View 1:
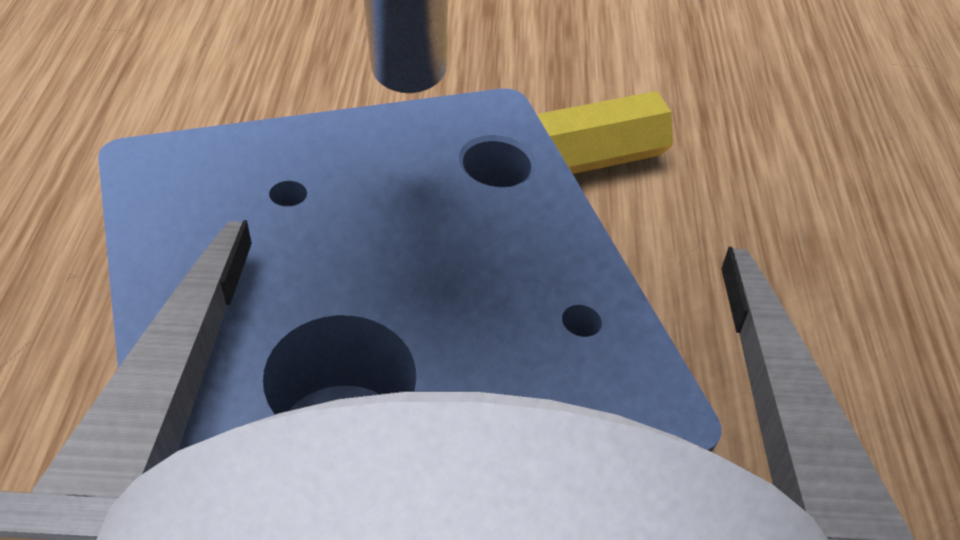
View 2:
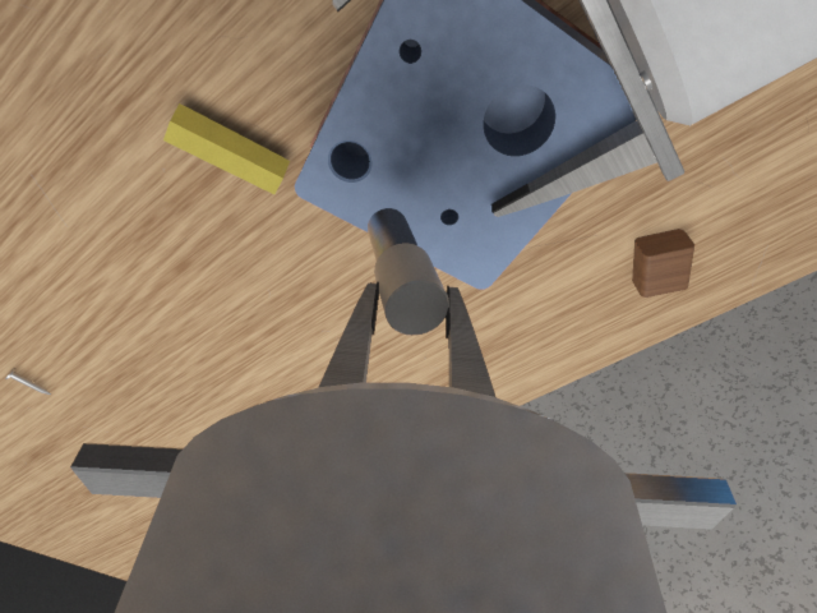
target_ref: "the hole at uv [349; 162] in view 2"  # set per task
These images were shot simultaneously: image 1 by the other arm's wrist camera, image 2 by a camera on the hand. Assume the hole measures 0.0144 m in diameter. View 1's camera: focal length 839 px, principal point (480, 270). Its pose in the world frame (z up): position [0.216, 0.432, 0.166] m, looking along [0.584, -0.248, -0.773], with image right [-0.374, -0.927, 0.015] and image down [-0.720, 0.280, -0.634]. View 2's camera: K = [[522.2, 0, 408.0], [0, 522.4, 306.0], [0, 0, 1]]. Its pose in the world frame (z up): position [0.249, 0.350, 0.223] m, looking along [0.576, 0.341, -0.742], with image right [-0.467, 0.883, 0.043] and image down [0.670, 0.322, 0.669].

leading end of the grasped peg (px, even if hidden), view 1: (409, 68)
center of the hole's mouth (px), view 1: (497, 160)
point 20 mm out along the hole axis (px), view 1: (510, 80)
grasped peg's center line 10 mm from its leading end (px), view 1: (407, 29)
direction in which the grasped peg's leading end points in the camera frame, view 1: [-0.04, 0.46, 0.89]
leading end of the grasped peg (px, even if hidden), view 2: (386, 225)
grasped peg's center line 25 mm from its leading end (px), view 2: (399, 258)
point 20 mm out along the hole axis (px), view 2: (342, 187)
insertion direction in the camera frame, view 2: [0.04, -0.63, 0.77]
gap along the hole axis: 23.0 mm
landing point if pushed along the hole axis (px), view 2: (391, 194)
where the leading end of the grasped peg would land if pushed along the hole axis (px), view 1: (404, 163)
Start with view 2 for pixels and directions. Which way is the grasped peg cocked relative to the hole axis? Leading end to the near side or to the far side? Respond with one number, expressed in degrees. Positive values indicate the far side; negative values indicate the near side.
+9
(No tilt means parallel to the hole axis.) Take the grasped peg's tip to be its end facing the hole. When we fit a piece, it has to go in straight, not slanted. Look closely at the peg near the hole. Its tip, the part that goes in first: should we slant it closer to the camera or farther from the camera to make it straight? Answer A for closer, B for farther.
A
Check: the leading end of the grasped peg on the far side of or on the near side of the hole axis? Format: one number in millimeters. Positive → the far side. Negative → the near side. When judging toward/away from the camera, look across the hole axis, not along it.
+8.6
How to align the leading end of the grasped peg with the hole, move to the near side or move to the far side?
near side
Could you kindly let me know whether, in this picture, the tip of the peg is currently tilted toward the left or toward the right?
The tip is tilted toward the left.
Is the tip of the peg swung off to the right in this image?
No.
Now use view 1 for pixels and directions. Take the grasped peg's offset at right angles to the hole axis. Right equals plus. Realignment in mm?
18.9 mm
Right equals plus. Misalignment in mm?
-18.9 mm
